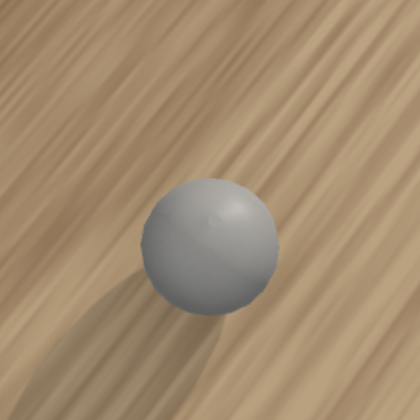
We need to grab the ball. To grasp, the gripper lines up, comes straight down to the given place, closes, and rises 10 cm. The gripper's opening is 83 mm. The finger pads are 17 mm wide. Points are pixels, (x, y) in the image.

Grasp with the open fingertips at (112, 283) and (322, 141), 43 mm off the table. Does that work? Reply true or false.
false
